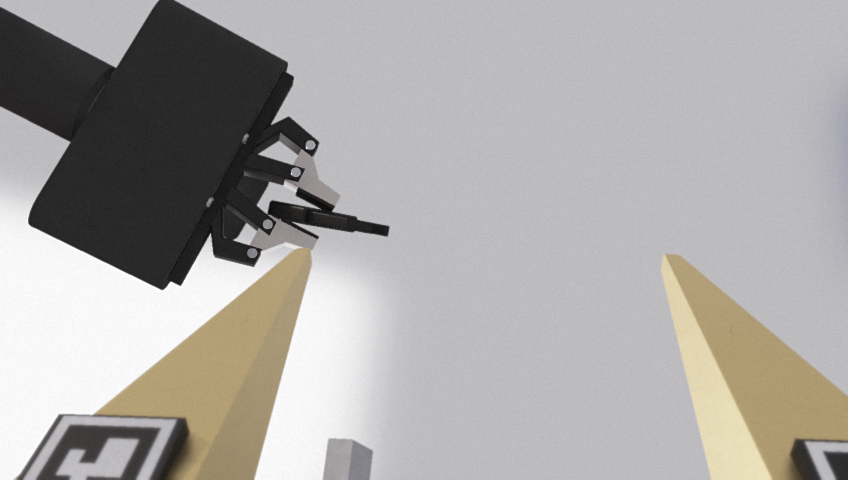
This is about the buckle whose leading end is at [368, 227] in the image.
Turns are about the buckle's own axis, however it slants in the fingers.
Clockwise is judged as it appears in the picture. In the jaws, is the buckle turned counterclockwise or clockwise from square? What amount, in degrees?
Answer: counterclockwise, 19°
